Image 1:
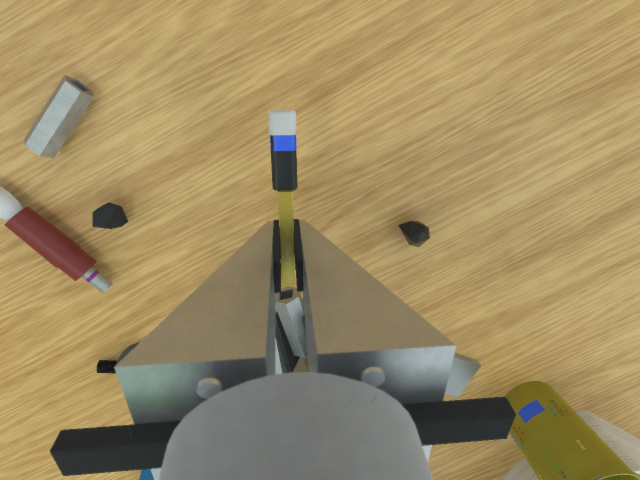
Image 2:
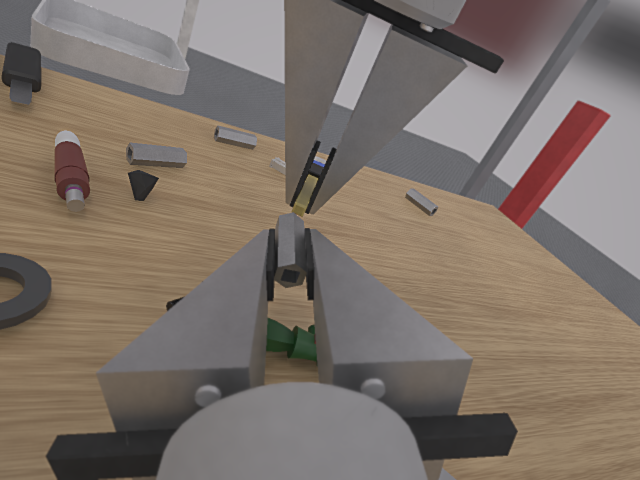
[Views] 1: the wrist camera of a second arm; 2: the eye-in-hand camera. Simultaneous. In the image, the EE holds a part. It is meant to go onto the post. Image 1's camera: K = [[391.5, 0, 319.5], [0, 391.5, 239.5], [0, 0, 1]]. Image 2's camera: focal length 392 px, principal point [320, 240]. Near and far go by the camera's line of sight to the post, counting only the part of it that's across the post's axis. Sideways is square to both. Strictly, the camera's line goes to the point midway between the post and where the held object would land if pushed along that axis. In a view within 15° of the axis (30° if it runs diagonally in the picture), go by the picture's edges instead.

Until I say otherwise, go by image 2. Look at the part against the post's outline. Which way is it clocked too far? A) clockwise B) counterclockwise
B
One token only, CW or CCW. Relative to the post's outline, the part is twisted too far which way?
CCW
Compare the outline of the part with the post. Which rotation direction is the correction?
Clockwise
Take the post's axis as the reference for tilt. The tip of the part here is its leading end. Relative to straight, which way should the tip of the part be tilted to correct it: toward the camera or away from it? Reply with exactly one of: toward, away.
away
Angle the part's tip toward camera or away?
away
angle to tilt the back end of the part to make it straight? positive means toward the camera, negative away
+5.2°
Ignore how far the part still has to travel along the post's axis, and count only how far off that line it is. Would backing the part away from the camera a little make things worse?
Yes
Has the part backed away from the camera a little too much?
Yes
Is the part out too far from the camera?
Yes
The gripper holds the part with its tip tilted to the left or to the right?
The tip is tilted to the left.
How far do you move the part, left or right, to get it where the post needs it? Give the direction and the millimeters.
1.4 mm right
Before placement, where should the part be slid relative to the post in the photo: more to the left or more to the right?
It should be slid more to the right.
